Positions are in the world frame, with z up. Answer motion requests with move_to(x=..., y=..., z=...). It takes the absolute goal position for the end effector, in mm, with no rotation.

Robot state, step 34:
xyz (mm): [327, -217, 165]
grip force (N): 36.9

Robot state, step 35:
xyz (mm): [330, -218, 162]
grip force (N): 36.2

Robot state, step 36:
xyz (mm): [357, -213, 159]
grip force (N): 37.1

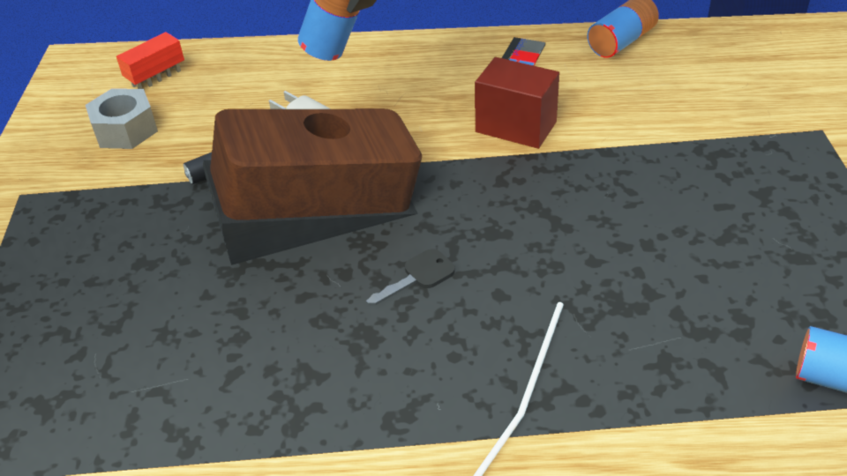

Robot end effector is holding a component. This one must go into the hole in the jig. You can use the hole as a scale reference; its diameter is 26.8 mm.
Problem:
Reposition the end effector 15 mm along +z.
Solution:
move_to(x=357, y=-213, z=174)

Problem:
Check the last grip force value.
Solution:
37.1 N

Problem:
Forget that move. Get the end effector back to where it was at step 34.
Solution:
move_to(x=327, y=-217, z=165)
